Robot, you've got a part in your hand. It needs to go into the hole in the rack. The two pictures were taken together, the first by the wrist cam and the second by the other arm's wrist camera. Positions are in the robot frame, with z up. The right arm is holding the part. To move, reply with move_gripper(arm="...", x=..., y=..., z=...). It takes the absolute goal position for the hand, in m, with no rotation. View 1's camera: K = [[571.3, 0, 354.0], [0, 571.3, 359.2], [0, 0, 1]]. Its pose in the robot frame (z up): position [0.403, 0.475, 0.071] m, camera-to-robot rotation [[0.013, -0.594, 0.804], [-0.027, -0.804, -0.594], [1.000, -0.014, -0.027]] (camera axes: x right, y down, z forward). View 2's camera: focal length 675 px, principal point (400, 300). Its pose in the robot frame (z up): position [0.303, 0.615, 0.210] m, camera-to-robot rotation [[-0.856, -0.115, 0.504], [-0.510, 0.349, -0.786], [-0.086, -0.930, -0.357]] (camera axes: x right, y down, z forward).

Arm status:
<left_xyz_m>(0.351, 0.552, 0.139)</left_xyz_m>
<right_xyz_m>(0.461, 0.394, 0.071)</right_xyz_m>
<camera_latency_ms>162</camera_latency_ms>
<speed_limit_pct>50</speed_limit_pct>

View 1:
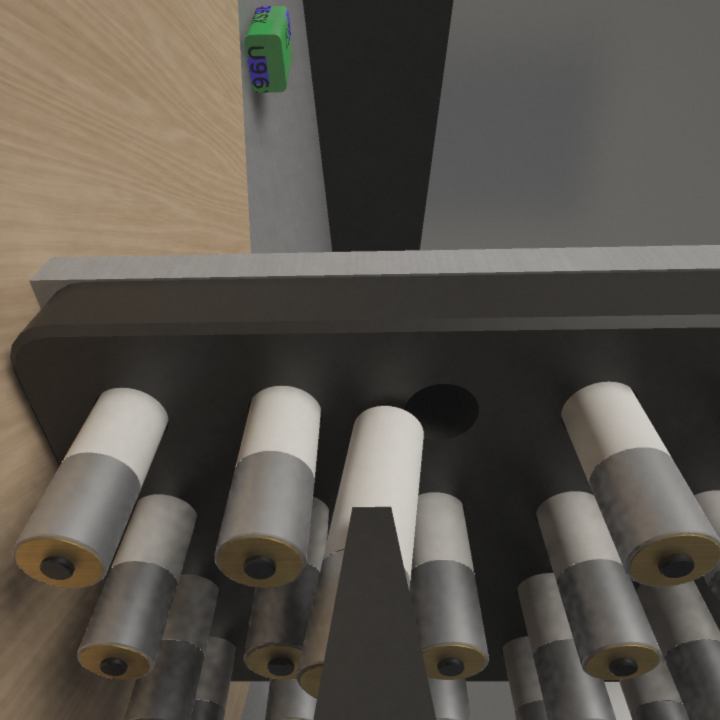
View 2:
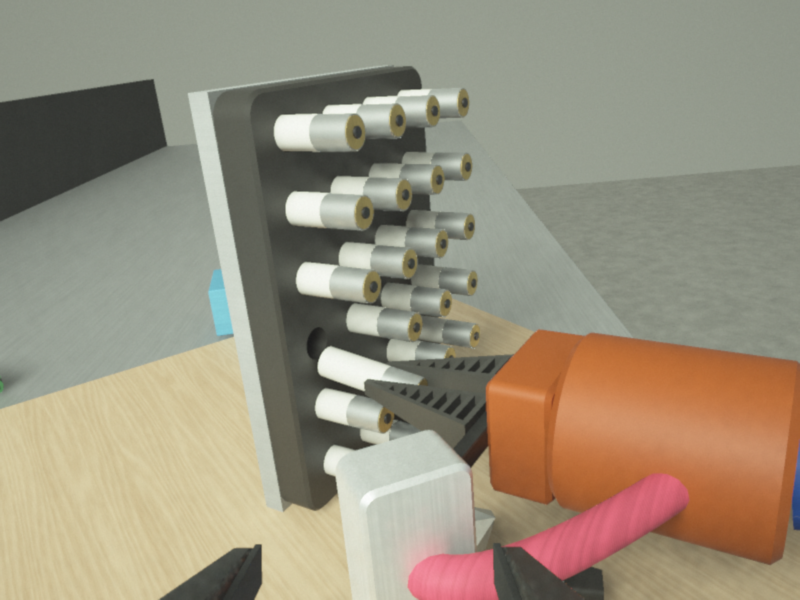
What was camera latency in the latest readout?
162 ms
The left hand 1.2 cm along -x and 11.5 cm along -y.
move_gripper(arm="left", x=0.339, y=0.437, z=0.139)
